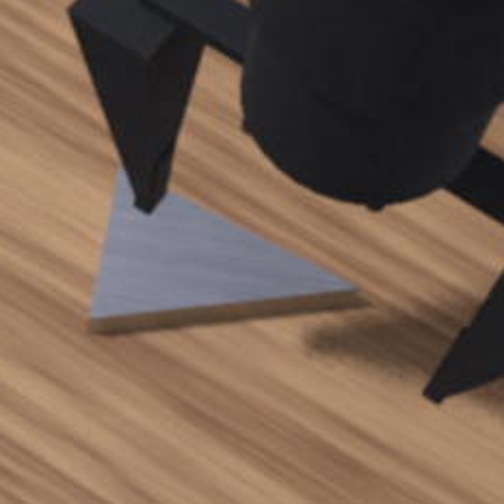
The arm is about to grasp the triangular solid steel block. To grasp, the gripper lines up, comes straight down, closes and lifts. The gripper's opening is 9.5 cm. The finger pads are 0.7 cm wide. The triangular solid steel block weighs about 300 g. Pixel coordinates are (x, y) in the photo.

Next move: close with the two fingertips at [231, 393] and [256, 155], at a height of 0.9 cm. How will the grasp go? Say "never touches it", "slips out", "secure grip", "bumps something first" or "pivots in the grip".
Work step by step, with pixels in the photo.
Way in: clear.
The fingers overlap it by 0.5 cm from their tips.
Width at the pads: 3.0 cm
Once gripped, the pads press on it about 20° from head-on.
Weight: about 300 g
Center of mass: [186, 263], 2.0 cm horizontally from the middle of where it's gripped
The pads can hold that.
Answer: secure grip
